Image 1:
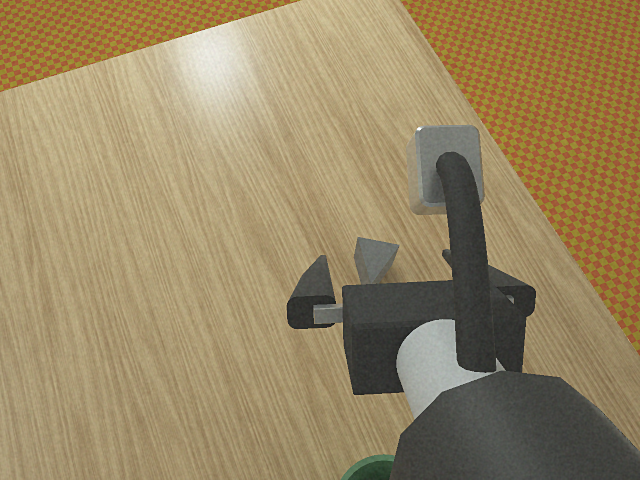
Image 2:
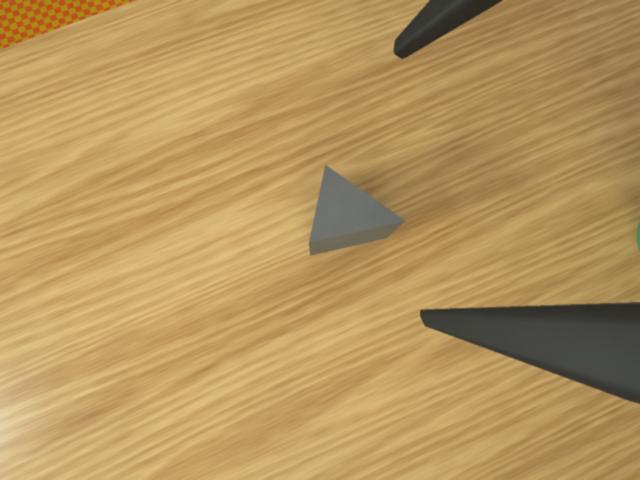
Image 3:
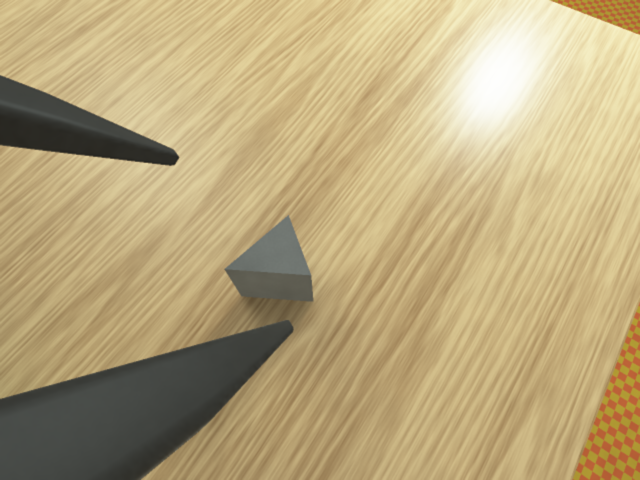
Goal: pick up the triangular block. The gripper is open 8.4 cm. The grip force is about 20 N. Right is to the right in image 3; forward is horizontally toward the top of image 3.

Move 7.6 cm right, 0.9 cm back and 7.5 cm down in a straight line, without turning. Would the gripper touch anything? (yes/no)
yes
